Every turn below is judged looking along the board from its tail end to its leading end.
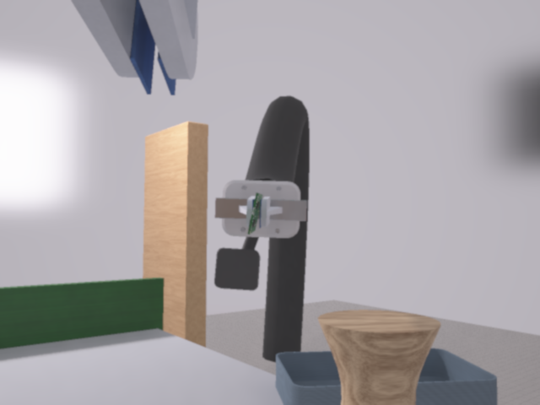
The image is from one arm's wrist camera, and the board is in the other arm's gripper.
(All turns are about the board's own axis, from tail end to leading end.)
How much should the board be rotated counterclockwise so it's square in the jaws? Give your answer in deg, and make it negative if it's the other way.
-10
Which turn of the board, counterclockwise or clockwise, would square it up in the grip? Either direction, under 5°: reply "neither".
Clockwise
